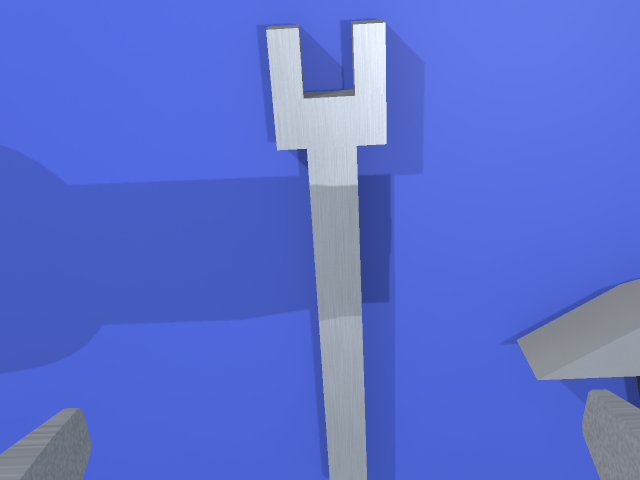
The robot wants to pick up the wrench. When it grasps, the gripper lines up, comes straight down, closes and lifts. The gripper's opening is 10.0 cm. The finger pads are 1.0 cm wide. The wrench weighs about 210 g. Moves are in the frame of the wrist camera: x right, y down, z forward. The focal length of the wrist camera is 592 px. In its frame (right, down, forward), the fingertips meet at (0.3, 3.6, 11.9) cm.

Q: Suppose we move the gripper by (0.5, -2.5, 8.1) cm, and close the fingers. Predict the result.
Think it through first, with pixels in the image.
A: Open fingertips: (195, 278) and (491, 267)
Their height above the table: 0.5 cm
Way in: clear.
The fingers overlap it by 0.4 cm from their tips.
Width at the pads: 1.4 cm
Once gripped, the pads press on it head-on.
Weight: about 210 g
Center of mass: (338, 276), 0.2 cm horizontally from the middle of where it's gripped
The pads can hold that.
Answer: It's held firmly, and lifts cleanly.

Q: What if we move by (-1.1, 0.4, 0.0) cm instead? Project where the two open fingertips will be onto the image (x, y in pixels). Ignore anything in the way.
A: (33, 447) and (530, 429)

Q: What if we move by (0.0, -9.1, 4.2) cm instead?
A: (147, 44) and (515, 28)

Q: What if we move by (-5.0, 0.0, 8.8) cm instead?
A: (44, 346) and (329, 336)
